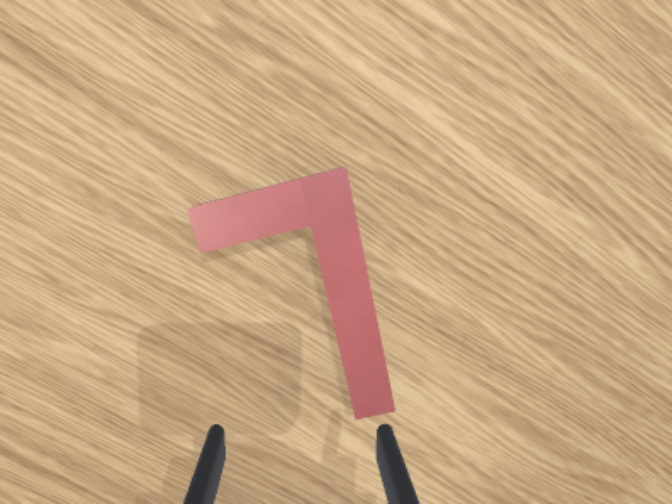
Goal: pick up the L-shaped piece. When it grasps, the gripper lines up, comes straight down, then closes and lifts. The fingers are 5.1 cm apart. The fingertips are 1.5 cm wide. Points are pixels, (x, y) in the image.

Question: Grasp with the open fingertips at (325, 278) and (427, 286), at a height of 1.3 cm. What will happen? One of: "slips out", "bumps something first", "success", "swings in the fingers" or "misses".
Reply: bumps something first
